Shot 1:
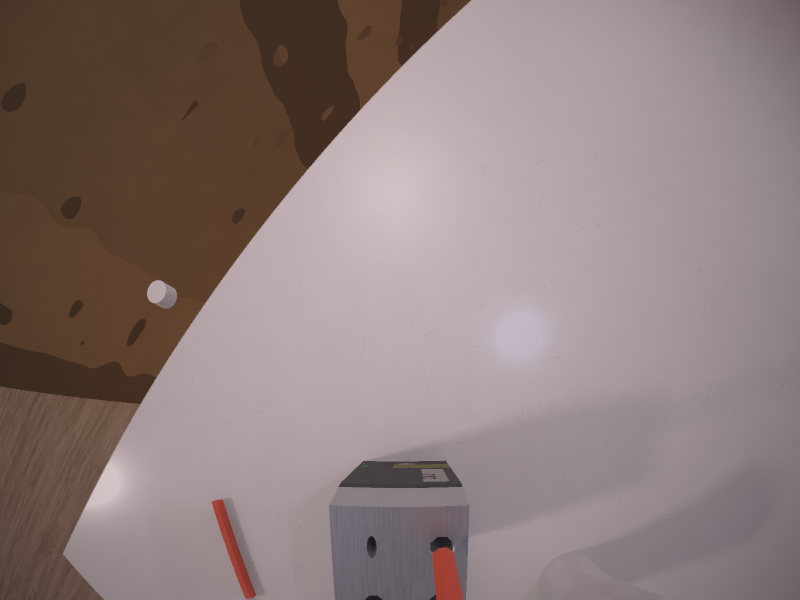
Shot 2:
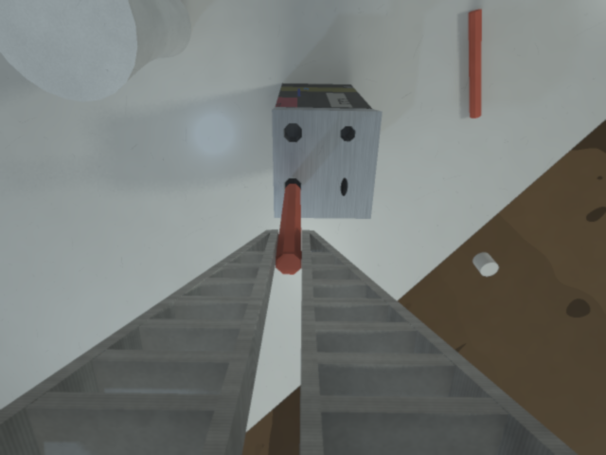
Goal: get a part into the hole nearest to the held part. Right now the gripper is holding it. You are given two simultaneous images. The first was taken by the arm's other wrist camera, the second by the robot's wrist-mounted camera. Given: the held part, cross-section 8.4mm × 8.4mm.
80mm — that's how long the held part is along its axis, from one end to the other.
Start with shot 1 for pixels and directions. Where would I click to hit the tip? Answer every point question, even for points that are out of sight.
(443, 555)
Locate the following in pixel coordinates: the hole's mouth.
(442, 547)
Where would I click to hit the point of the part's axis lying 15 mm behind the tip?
(445, 573)
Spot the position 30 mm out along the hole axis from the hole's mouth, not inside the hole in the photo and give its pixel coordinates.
(447, 582)
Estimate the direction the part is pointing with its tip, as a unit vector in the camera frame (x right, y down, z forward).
[0.02, 0.11, 0.99]
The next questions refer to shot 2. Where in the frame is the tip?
(292, 191)
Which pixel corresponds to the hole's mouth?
(292, 186)
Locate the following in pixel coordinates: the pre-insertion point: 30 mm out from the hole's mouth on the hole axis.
(291, 203)
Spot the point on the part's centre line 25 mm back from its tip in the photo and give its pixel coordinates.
(291, 206)
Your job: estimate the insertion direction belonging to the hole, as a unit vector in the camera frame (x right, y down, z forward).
[-0.01, -0.39, 0.92]
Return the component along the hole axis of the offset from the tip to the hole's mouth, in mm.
8.7
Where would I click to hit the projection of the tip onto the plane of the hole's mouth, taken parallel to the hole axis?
(293, 186)
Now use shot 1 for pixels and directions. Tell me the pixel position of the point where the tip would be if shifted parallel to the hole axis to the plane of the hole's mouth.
(441, 546)
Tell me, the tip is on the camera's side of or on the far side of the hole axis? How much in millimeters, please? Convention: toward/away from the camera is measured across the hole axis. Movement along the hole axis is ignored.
0.3 mm to the camera's side
